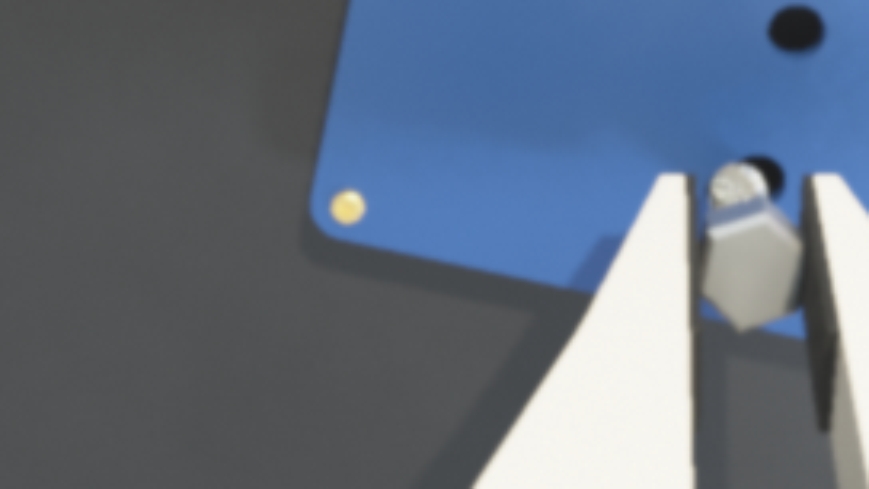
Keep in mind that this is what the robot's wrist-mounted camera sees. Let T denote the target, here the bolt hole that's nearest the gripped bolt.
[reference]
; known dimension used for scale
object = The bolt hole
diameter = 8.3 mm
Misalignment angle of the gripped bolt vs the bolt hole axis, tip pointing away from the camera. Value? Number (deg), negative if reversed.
9.1
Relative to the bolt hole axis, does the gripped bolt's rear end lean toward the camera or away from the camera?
toward
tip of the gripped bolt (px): (736, 190)
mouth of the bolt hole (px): (757, 181)
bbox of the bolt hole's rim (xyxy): [729, 154, 786, 208]
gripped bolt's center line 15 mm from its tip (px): (745, 232)
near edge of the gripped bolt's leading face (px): (732, 163)
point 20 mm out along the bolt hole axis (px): (770, 262)
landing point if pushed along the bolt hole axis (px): (735, 182)
